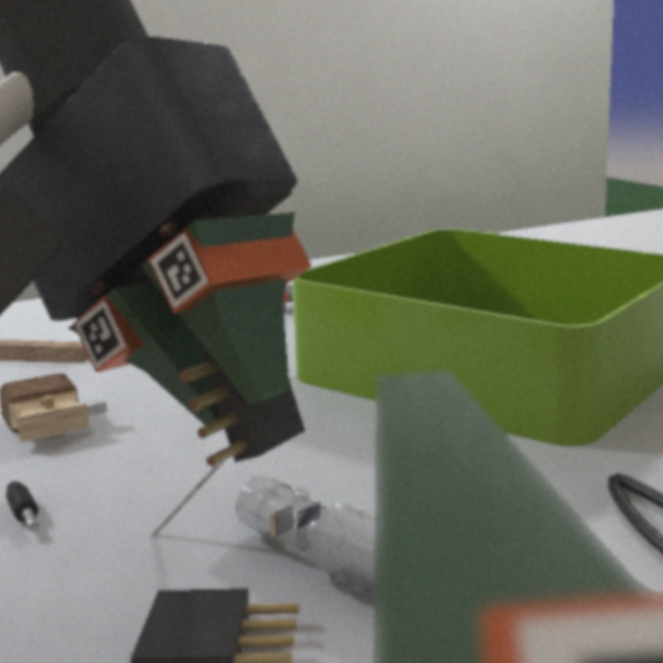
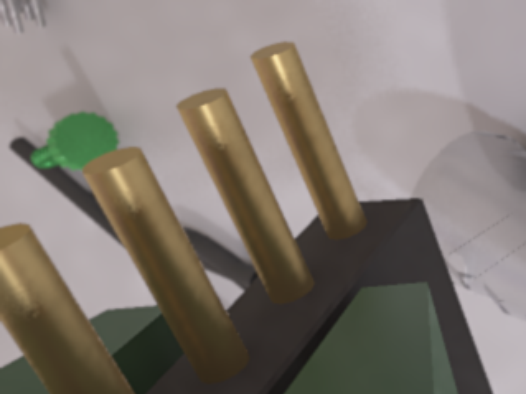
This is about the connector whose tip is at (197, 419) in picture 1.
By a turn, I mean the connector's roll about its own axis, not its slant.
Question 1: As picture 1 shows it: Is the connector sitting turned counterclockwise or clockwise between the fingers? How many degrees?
clockwise, 14 degrees
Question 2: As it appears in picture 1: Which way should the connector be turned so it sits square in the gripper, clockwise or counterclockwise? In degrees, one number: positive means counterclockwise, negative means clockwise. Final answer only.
14
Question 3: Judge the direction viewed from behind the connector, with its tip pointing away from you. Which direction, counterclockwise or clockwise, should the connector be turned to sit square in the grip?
clockwise
